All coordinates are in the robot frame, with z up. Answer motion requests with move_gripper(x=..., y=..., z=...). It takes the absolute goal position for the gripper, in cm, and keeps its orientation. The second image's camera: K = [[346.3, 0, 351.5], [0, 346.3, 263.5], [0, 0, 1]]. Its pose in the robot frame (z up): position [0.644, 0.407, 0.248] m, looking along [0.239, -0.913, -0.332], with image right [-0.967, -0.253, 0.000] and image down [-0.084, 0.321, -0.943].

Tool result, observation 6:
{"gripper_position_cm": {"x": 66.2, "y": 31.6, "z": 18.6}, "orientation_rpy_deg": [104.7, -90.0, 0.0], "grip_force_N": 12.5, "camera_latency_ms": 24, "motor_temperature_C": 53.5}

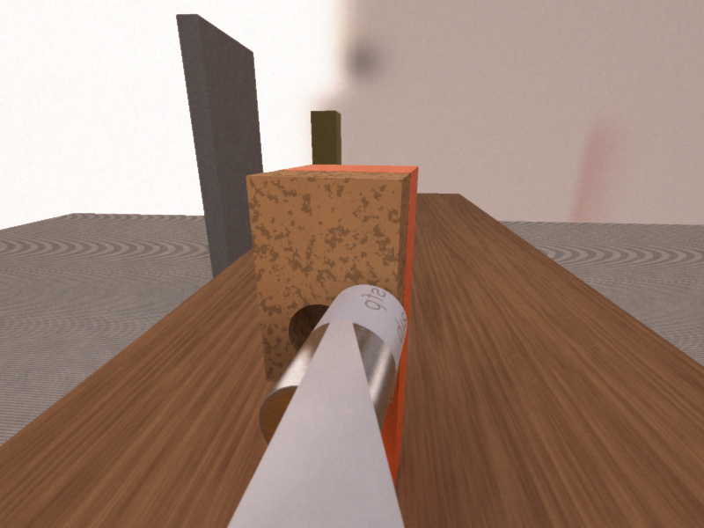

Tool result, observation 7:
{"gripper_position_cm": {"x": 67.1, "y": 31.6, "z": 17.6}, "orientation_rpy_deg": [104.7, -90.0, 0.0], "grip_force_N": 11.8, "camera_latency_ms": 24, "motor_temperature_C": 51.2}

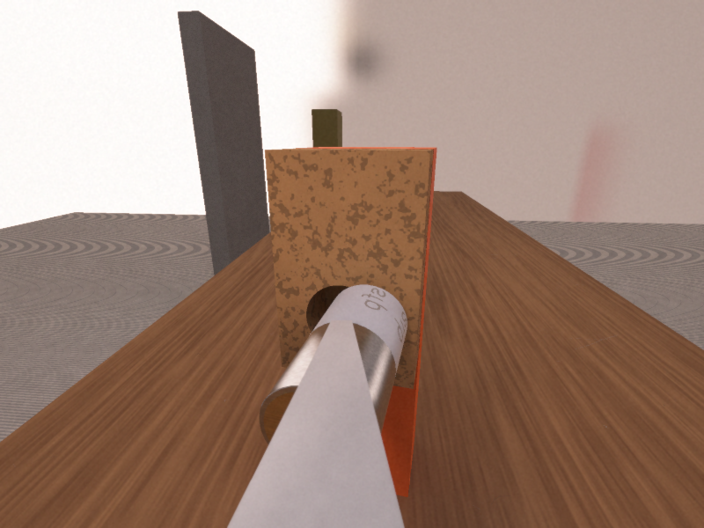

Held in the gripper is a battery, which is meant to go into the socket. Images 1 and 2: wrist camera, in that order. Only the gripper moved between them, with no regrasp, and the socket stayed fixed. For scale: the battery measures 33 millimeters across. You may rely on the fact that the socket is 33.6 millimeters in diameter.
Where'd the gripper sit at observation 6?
{"x": 66.2, "y": 31.6, "z": 18.6}
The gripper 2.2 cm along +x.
move_gripper(x=69.3, y=31.6, z=17.6)
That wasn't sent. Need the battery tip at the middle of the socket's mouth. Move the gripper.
move_gripper(x=68.3, y=31.4, z=17.3)
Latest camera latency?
24 ms
